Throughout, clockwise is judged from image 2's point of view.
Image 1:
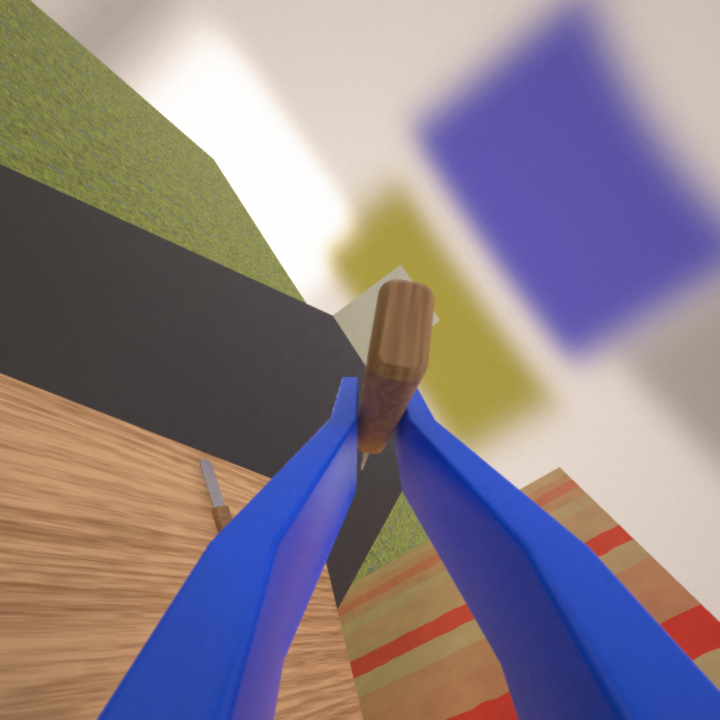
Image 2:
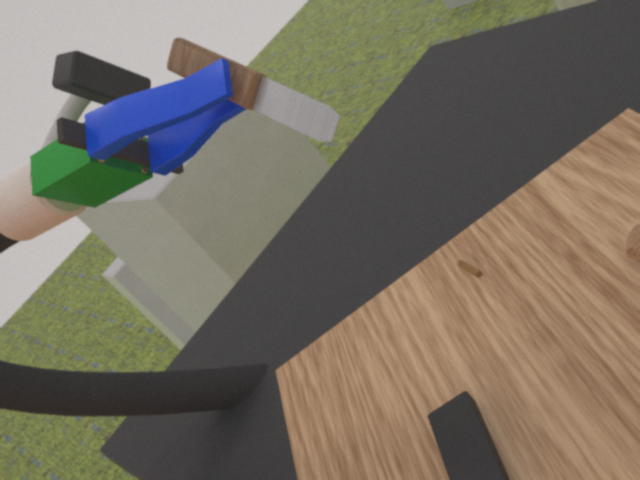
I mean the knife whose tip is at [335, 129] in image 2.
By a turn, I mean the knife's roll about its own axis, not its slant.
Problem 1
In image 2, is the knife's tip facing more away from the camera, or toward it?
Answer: toward
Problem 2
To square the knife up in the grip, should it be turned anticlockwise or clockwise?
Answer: clockwise
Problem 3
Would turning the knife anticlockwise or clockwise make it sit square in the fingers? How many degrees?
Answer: 9° clockwise
